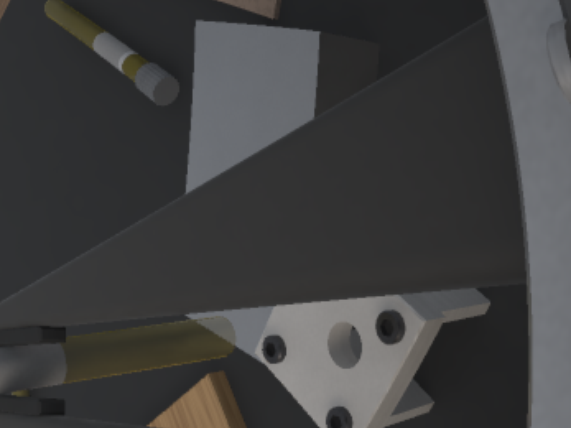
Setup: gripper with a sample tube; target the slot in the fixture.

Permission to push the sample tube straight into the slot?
No. Tilt the sample tube's rear end 4 degrees towards the camera, pivoting on its tip. Move the sample tube 5.8 mm down in the image and 15.9 mm towards the camera. Then slide it straight in.
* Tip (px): (224, 336)
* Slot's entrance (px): (344, 345)
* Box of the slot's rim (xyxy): [327, 321, 361, 369]
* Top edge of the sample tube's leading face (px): (221, 317)
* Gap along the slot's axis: 17.7 mm
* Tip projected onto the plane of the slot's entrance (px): (285, 326)
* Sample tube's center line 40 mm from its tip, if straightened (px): (51, 363)
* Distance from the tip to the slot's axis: 17.0 mm
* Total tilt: 5 degrees
